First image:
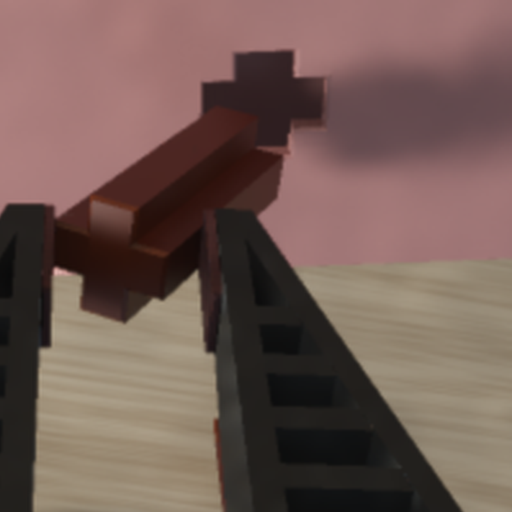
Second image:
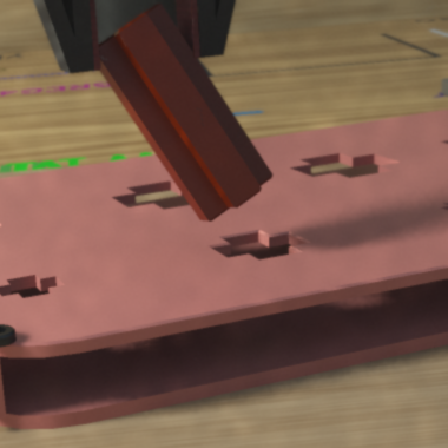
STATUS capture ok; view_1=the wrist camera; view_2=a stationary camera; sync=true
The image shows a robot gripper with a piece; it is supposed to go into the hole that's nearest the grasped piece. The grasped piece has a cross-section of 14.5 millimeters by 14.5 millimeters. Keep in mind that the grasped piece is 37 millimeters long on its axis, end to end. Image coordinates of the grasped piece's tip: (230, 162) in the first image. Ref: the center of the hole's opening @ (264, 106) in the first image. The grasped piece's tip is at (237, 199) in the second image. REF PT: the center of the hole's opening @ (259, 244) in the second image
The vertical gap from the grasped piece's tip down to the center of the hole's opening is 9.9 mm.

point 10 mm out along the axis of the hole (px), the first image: (270, 148)
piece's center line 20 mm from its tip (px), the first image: (169, 211)
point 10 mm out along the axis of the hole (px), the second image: (257, 192)
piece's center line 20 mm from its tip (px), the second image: (177, 108)
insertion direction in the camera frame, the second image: [0.09, 0.94, 0.32]
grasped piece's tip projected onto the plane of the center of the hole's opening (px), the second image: (239, 251)
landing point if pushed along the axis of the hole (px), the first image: (226, 120)
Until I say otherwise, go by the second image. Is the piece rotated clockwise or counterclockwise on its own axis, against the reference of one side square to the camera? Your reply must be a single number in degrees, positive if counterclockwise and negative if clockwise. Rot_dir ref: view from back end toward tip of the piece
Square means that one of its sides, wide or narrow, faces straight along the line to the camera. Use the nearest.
13.7
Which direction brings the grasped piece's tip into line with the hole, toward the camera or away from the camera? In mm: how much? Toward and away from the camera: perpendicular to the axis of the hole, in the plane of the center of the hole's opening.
4.0 mm away
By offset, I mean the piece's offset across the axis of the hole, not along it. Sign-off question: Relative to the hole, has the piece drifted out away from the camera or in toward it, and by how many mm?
In toward the camera, 4.0 mm
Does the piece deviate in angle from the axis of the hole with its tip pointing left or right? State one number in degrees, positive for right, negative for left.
30.5
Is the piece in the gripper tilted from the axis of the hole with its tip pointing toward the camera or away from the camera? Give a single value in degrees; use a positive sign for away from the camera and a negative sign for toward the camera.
-3.3
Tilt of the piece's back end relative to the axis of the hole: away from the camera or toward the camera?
away
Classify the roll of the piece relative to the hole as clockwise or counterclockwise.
clockwise
